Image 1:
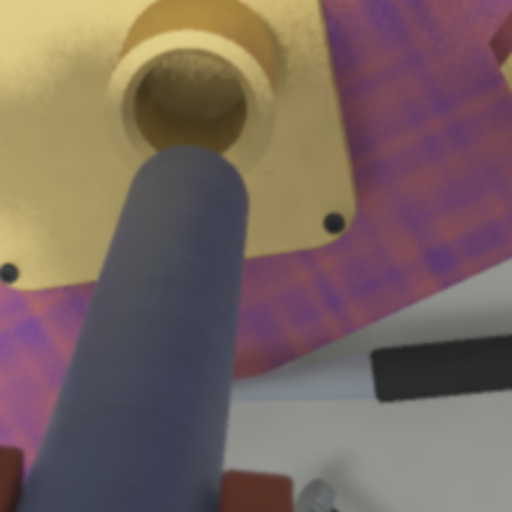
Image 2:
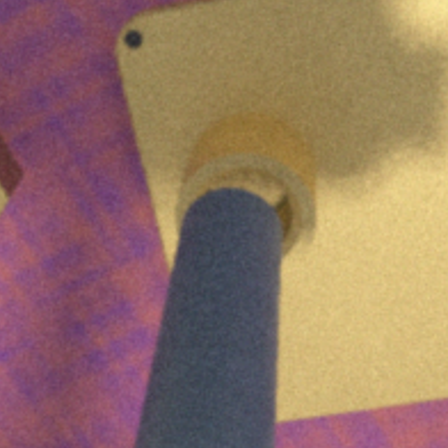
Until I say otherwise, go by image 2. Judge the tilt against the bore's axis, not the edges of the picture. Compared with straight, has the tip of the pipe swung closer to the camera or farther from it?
closer
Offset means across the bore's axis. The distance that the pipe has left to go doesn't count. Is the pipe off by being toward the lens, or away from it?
Toward the lens, 6.9 mm.
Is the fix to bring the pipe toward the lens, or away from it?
Away from the lens, 6.9 mm.
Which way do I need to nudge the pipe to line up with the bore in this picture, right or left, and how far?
Right, 2.4 mm
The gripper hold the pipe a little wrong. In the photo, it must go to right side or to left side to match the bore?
Right side
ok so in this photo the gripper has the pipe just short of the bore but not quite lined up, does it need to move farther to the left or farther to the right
farther to the right
